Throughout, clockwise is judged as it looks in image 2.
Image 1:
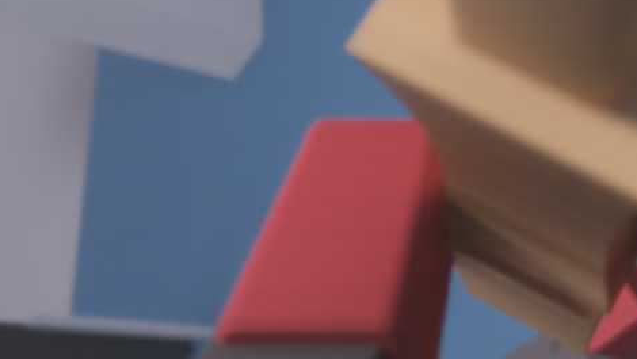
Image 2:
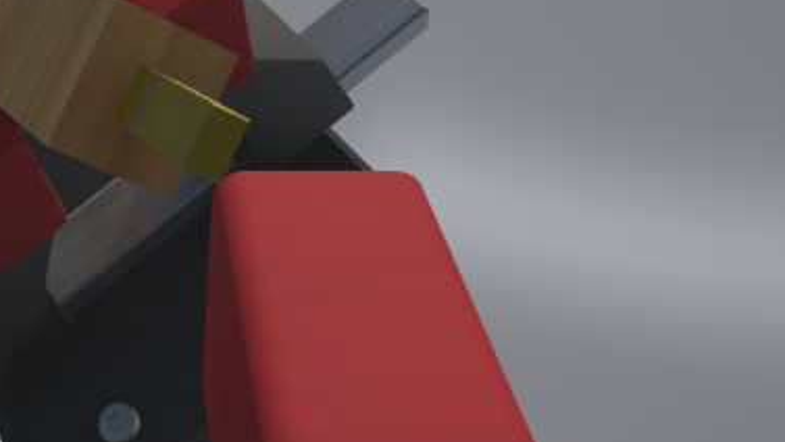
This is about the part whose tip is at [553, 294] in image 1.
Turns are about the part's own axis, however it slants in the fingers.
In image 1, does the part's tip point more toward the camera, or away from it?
Away
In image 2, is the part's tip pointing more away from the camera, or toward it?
Toward
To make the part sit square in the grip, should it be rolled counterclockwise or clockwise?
Clockwise
